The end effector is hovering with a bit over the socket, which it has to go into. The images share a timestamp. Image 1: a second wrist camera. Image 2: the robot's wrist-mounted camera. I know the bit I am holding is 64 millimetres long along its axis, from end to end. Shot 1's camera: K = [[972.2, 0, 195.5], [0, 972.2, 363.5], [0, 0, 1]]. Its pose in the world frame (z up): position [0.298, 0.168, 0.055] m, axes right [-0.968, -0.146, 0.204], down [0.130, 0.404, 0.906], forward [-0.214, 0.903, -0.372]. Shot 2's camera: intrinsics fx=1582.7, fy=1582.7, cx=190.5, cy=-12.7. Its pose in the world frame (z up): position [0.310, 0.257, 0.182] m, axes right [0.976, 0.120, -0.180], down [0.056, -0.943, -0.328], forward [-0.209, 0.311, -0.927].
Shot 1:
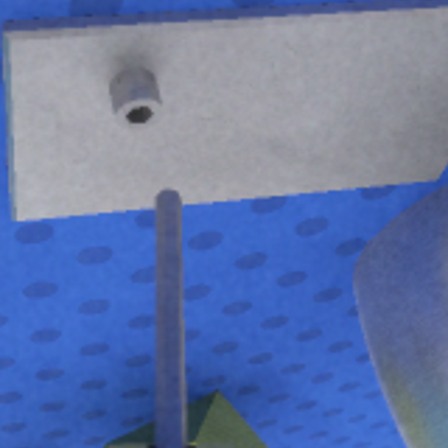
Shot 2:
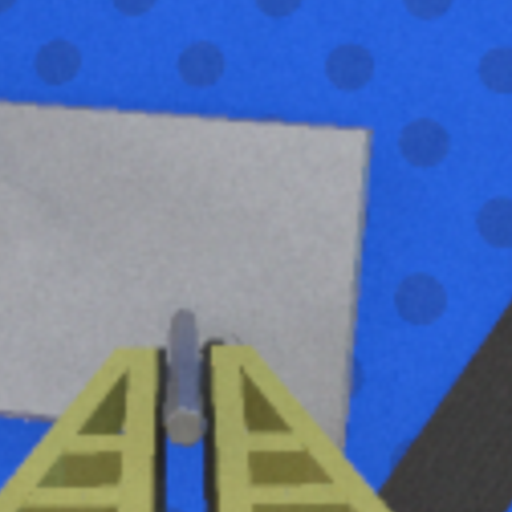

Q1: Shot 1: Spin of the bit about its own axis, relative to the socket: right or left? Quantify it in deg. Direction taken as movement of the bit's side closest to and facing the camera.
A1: Hard to tell from this view: somewhere between 14° left and 21° right. I'd look again from closer, or from another side.
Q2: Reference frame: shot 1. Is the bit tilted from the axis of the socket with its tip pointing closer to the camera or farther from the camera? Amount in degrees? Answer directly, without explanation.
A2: farther, 17°
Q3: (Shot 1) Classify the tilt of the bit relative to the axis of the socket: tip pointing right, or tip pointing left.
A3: right
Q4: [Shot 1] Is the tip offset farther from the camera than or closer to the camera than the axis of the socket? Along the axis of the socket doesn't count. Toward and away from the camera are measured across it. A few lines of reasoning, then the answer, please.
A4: Tip at x=168, y=196, socket at x=139, y=115
Gap along the axis ≈ 12.2 mm
Pushed straight in, it lands at x=151, y=123
Its miss has a component of 11.3 px farther from the camera
Scale that way ≈ 4.38 px/mm
Offset = 11.3 / 4.38 = 2.6 mm
Answer: farther
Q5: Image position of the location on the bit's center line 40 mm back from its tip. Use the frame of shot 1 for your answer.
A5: x=171, y=443
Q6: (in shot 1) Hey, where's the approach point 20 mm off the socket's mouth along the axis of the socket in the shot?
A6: x=167, y=239
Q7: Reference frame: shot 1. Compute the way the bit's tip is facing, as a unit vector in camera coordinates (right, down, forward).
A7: [-0.03, -0.79, 0.62]
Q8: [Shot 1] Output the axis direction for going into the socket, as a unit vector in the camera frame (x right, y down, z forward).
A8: [-0.20, -0.91, 0.37]
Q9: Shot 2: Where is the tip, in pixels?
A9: x=183, y=322
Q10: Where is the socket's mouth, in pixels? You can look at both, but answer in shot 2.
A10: x=213, y=352
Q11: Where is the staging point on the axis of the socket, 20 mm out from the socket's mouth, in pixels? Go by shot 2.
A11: x=185, y=333
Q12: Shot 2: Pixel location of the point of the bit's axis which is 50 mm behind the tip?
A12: x=184, y=397
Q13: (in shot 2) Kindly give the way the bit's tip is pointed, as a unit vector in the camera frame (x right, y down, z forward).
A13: [-0.01, 0.07, 1.00]
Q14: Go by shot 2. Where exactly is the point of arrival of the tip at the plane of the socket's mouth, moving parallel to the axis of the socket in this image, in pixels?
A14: x=200, y=334
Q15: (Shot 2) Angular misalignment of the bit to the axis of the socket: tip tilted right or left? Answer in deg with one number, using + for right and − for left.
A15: -10
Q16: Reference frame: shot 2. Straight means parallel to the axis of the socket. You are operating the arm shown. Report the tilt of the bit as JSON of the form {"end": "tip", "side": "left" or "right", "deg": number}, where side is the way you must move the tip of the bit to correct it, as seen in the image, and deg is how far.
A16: {"end": "tip", "side": "right", "deg": 10}
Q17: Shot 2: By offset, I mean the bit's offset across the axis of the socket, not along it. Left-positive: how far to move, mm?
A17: -1.7 mm
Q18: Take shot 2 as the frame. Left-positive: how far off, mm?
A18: 1.7 mm
